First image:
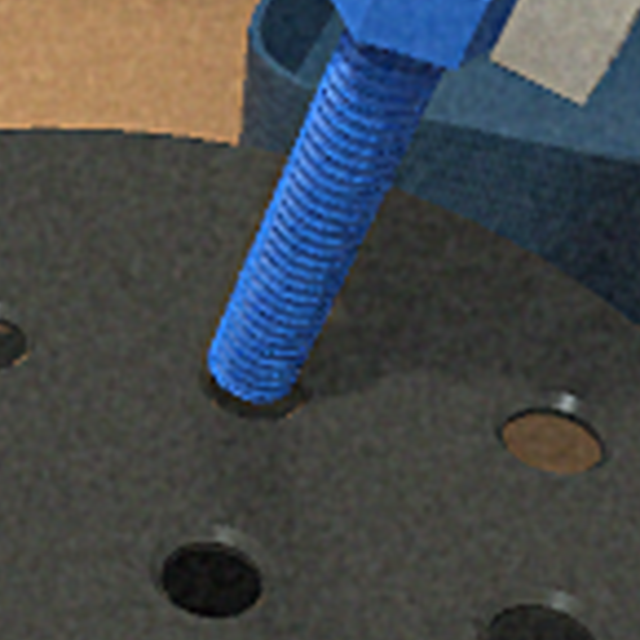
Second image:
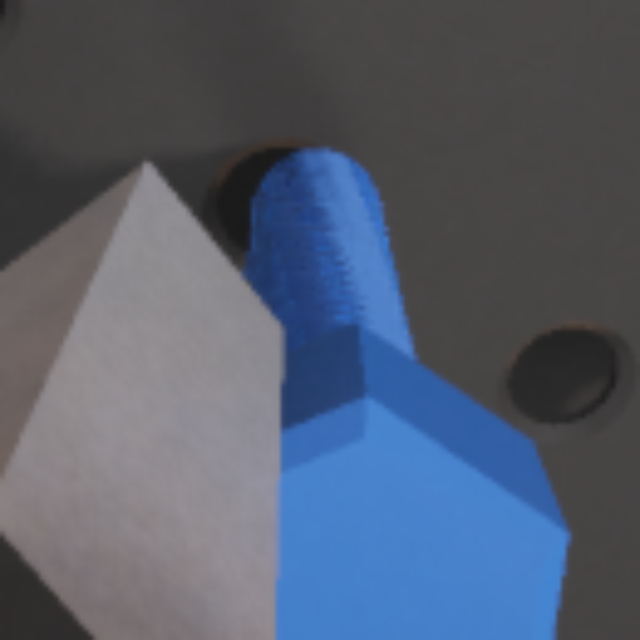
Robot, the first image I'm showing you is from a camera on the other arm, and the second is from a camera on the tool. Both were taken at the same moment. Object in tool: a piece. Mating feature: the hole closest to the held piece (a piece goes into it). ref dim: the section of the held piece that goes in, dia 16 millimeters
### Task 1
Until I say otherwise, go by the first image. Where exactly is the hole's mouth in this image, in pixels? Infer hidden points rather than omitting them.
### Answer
(256, 381)
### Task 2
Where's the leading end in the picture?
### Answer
(250, 369)
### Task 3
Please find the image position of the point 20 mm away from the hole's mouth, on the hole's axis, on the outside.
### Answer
(264, 295)
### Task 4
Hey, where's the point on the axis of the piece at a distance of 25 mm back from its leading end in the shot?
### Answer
(293, 273)
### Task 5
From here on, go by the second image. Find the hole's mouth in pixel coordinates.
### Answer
(281, 210)
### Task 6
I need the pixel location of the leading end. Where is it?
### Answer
(316, 208)
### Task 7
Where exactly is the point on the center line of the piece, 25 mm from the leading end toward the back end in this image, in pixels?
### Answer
(319, 268)
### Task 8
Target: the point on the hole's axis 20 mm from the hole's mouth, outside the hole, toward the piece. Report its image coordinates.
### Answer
(303, 286)
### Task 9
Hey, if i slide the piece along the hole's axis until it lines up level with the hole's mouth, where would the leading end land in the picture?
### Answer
(308, 185)
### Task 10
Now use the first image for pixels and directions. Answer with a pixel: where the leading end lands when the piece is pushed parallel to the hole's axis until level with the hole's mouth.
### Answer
(247, 398)
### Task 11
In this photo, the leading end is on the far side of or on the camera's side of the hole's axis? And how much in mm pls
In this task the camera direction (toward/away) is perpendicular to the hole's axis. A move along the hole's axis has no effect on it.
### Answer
4.8 mm to the camera's side
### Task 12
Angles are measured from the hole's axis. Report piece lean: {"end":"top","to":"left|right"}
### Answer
{"end":"top","to":"right"}
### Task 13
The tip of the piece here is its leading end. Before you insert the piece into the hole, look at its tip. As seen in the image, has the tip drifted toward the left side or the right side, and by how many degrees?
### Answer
The left side, 12.7 degrees
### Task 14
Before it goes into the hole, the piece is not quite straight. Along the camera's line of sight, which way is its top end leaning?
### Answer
Toward the camera
